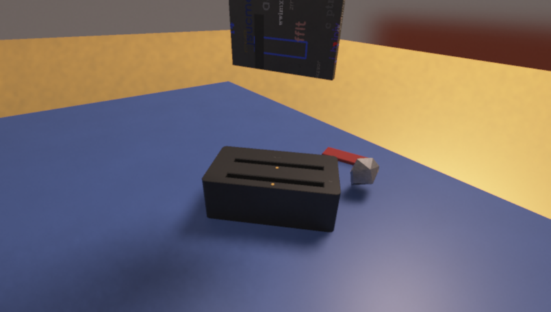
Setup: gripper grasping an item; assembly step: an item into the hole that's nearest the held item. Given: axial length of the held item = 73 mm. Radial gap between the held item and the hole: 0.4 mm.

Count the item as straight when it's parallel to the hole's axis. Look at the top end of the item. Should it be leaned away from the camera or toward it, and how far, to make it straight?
Away from the camera, 2 degrees
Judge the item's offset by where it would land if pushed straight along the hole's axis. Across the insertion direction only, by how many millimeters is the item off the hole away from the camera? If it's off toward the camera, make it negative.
-3.5 mm
